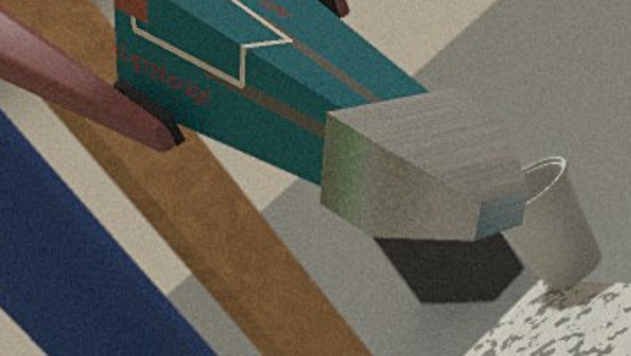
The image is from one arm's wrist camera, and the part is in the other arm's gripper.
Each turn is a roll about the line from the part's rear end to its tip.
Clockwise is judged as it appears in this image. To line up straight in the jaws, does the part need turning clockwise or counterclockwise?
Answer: Counterclockwise
